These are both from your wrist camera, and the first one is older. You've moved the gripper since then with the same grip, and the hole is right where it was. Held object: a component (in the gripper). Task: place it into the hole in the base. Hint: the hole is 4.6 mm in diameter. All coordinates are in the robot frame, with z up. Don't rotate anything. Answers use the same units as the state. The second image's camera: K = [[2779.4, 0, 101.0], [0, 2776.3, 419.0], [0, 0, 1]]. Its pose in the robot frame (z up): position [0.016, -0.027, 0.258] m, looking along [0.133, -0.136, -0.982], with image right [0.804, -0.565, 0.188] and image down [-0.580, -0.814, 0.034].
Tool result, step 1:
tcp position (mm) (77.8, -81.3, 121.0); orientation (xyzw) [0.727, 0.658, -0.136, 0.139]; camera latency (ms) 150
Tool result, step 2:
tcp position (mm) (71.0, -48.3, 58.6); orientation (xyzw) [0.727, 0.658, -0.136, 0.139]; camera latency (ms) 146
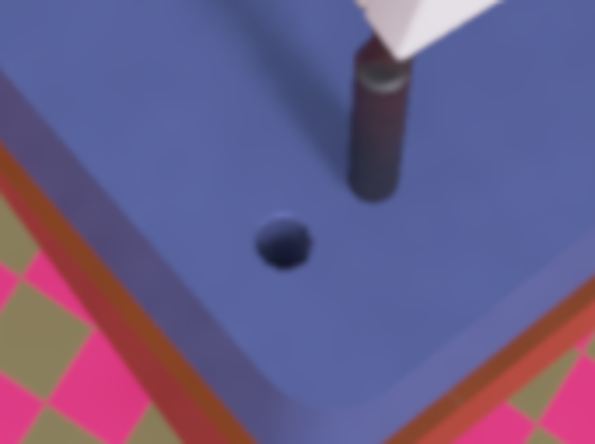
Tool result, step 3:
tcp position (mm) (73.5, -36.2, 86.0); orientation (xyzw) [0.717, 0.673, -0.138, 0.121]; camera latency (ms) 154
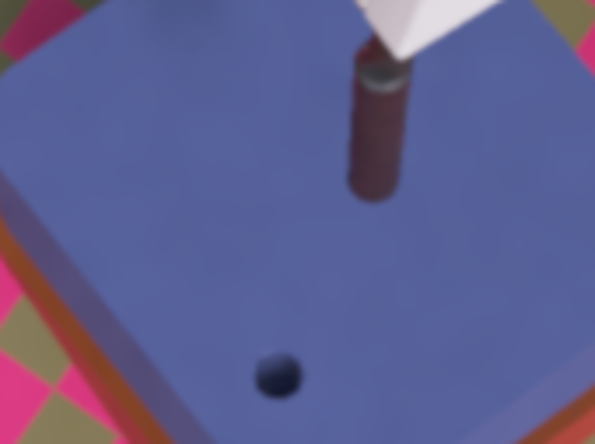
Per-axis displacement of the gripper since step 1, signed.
(-4.3, 45.1, -35.0)
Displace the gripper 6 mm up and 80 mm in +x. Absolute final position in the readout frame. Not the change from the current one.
(153.5, -36.2, 92.0)
